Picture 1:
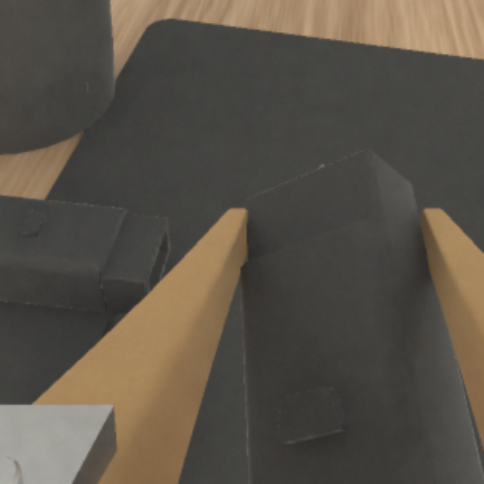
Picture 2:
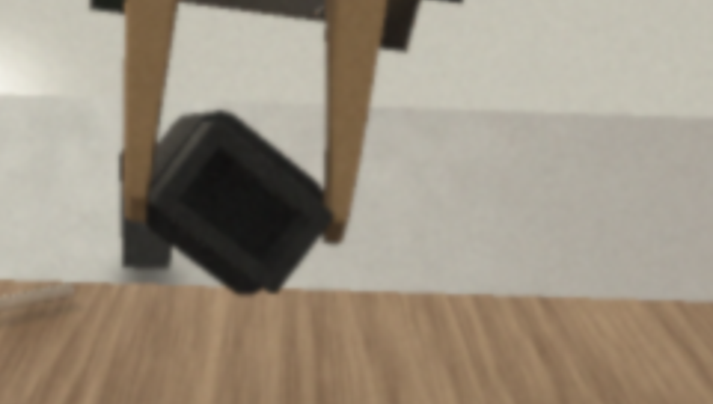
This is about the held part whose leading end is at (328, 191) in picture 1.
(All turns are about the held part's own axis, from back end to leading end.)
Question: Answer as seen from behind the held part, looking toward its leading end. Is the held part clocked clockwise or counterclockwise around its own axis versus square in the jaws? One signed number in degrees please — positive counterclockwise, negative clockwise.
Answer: 31
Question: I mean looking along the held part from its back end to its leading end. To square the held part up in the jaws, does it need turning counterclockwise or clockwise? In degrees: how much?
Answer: clockwise, 31°
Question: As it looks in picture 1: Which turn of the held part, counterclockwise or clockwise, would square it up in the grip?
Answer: clockwise
